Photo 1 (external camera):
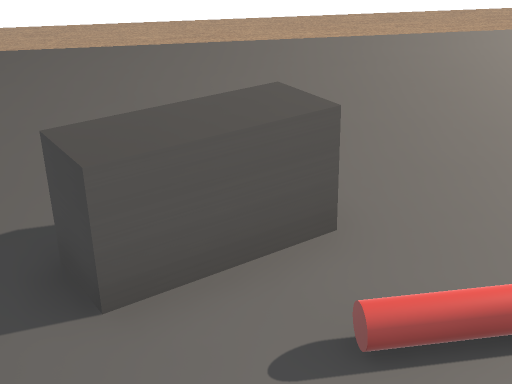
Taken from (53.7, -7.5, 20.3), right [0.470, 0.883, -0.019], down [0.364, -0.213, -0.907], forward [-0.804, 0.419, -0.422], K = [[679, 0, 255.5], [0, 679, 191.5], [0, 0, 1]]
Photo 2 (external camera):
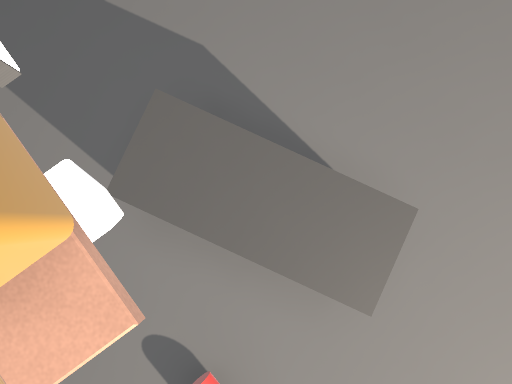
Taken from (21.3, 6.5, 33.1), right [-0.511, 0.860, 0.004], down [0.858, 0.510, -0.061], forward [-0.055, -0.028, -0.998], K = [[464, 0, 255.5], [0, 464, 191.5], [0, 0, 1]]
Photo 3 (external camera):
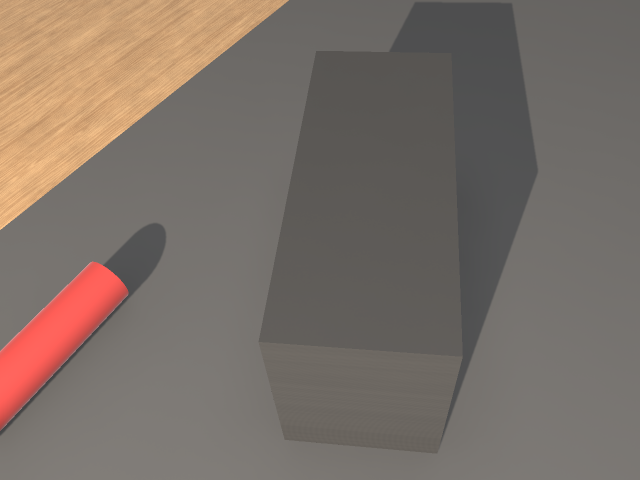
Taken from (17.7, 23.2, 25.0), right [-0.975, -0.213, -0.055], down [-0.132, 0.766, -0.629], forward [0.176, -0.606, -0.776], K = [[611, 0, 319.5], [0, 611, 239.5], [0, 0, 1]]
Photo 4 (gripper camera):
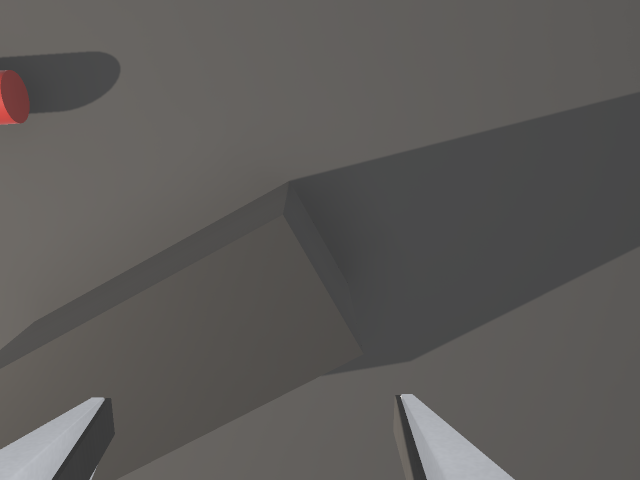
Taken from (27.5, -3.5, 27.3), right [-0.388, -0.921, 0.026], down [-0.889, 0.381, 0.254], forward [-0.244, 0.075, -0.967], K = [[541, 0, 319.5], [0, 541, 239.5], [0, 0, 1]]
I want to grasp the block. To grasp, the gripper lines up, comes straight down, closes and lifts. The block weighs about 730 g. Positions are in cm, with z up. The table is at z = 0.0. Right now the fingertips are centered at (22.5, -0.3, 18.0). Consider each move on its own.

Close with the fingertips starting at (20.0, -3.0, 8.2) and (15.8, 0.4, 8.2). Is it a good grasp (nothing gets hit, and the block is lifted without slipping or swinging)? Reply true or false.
false

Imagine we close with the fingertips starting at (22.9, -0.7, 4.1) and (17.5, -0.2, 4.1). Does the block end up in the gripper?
No
